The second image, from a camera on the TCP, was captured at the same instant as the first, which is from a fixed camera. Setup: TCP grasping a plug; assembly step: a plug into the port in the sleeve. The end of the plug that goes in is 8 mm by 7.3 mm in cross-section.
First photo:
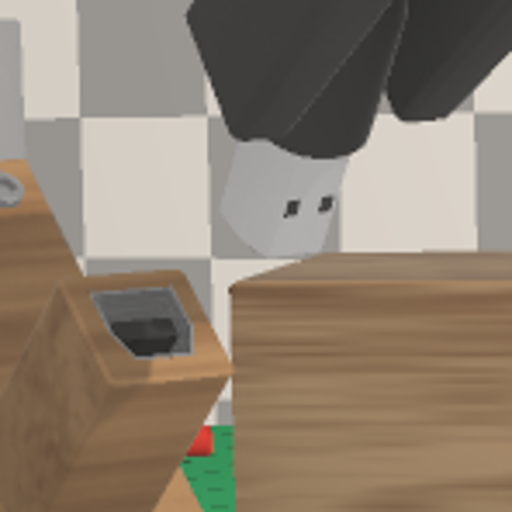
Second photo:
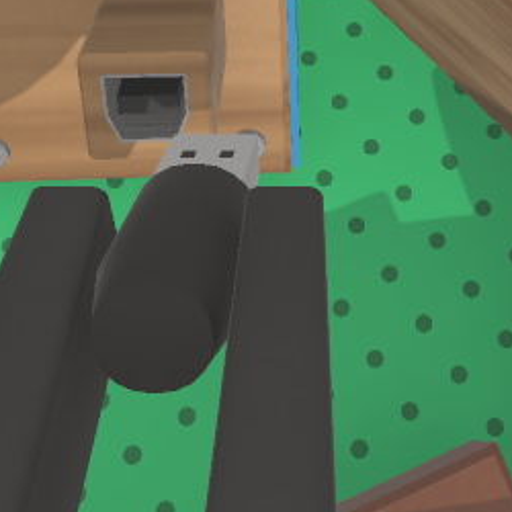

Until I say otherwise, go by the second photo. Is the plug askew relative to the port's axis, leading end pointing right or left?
Right

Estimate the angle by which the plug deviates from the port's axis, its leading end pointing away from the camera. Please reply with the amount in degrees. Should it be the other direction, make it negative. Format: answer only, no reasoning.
10
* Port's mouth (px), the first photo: x=147, y=323
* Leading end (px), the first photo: x=275, y=232
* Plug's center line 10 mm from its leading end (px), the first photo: x=301, y=142
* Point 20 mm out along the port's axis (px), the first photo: x=228, y=174
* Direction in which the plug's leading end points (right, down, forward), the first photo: [-0.23, 0.77, 0.59]
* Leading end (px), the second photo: x=218, y=168
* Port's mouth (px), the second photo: x=146, y=108
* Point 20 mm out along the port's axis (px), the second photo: x=118, y=216
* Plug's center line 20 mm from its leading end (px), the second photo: x=181, y=262
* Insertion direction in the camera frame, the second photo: [-0.08, -0.43, 0.90]
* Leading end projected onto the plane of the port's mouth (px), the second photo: x=225, y=108
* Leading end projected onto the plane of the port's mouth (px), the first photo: x=226, y=319

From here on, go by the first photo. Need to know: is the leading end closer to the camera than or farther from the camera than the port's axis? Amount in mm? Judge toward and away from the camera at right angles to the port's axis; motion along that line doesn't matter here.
5.7 mm farther

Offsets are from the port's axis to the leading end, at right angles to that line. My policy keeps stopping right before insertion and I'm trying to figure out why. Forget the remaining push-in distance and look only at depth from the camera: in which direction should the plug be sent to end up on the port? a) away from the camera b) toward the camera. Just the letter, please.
b

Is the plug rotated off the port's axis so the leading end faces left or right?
Right

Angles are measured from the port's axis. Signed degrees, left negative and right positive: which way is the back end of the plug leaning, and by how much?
-11°
